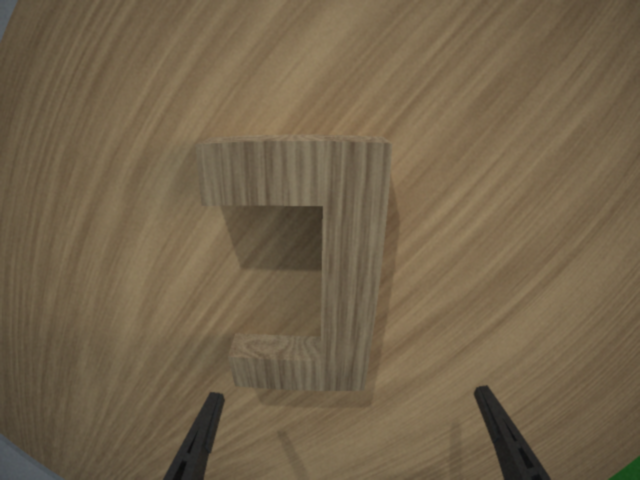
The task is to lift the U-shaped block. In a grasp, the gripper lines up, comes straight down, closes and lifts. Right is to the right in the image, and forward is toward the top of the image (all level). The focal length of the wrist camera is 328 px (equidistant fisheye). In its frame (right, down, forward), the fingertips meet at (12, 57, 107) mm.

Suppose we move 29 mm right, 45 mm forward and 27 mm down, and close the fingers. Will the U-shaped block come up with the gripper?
Yes.

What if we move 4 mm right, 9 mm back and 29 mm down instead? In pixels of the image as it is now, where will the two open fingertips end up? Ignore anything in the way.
(250, 358) and (456, 353)

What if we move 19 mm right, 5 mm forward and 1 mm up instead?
(274, 393) and (521, 376)

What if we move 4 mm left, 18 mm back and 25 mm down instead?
(235, 378) and (439, 376)

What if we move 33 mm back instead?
(239, 440) and (451, 434)

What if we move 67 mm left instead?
(84, 372) and (297, 399)
